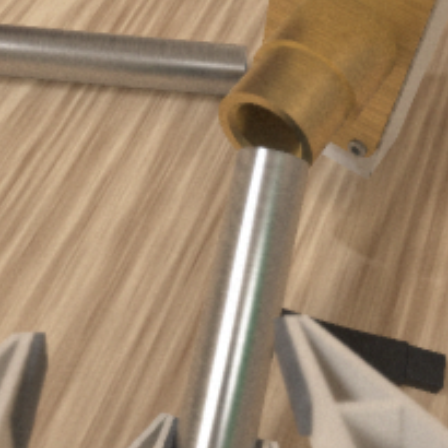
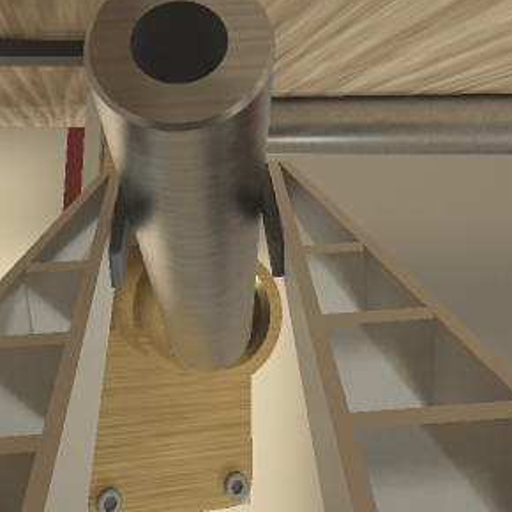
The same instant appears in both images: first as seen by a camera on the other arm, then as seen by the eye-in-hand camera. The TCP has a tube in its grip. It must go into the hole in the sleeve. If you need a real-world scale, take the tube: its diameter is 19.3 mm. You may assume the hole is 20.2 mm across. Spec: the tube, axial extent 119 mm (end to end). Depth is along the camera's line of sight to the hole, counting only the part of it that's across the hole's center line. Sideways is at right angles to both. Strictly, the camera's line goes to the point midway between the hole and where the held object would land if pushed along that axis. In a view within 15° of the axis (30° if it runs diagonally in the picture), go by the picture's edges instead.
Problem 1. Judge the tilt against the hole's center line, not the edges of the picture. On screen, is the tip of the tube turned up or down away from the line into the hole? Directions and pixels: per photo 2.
down
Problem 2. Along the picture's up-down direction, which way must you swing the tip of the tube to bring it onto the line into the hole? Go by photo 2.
Upward
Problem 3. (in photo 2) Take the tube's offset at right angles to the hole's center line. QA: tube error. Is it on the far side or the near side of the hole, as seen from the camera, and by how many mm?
Near side, 5.5 mm
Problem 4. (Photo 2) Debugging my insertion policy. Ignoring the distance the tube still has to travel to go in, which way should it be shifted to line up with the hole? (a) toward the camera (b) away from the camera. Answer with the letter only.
b
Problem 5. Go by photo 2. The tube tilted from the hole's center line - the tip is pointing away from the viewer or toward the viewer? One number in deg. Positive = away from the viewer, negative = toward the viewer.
28
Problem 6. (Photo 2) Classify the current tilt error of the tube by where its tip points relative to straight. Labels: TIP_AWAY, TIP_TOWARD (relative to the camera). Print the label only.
TIP_AWAY
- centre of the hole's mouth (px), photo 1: (263, 136)
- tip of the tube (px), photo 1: (273, 159)
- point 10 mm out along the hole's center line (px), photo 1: (243, 160)
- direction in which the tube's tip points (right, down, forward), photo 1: [0.23, -0.94, 0.26]
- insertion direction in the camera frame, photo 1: [0.58, -0.64, 0.49]
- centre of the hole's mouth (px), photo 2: (225, 315)
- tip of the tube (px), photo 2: (209, 324)
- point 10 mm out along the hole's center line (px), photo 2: (242, 321)
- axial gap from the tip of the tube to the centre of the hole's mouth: 5.7 mm
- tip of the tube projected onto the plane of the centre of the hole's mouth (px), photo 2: (200, 321)
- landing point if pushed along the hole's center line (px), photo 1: (284, 145)
